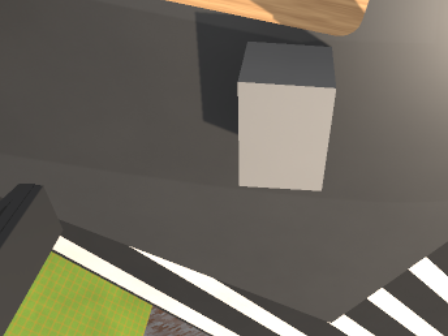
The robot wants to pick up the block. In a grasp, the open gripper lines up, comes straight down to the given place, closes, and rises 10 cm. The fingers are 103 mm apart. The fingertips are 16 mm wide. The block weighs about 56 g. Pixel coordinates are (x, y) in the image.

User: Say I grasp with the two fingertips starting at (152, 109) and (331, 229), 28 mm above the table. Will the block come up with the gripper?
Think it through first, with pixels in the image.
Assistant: Way in: clear.
The fingers overlap it by 4 mm from their tips.
They meet a corner or a slope.
That's too steep for friction to hold.
Answer: No.
